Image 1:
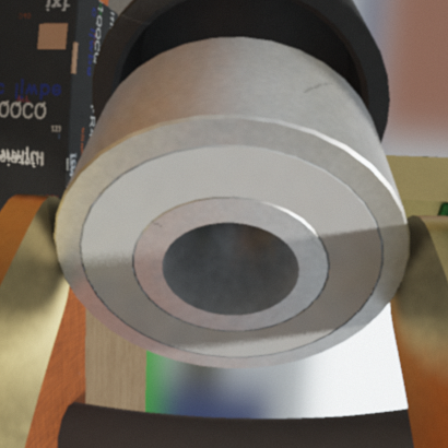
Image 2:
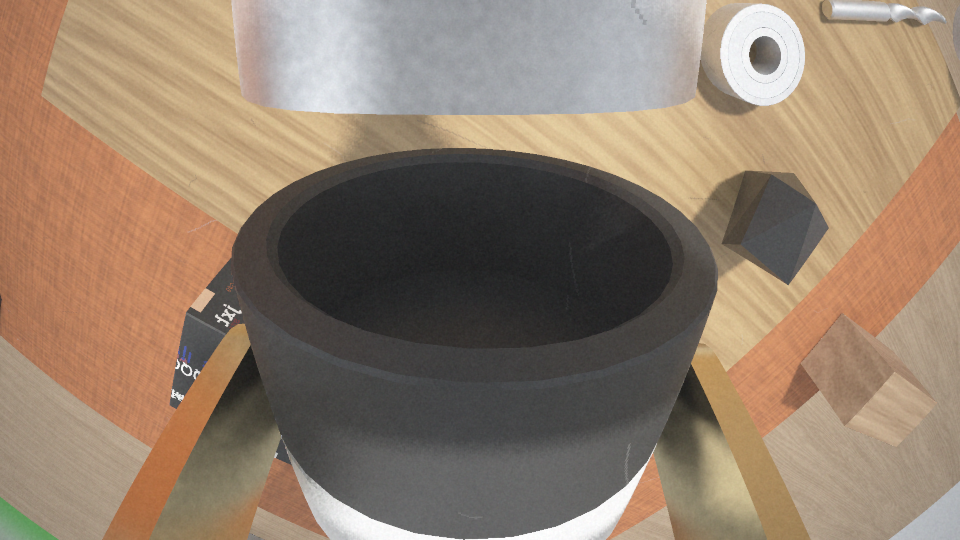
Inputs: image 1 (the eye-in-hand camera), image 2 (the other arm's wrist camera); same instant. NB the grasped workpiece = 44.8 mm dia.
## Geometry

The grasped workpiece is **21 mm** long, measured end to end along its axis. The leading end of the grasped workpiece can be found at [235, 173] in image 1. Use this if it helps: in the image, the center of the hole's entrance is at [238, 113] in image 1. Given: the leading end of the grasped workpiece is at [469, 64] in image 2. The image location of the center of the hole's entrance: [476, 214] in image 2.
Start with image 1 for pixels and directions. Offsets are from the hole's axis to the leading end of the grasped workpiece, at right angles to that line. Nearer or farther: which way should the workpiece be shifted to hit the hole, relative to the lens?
Nearer
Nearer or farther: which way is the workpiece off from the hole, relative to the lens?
Farther
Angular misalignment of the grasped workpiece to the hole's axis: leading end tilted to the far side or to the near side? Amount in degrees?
near side, 2 degrees
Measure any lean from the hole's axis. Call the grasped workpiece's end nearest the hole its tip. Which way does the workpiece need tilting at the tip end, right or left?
Right
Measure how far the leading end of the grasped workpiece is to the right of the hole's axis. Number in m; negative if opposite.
0.001
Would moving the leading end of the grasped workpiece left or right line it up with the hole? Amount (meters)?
left, 0.001 m
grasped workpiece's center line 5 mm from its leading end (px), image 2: [469, 16]
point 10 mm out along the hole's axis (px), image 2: [480, 129]
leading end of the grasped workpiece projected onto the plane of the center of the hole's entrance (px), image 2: [463, 215]
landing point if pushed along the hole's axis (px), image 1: [241, 120]
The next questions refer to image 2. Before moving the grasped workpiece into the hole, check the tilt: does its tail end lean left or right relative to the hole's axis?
left
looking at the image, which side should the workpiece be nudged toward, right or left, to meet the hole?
right
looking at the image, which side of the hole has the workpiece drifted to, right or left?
left
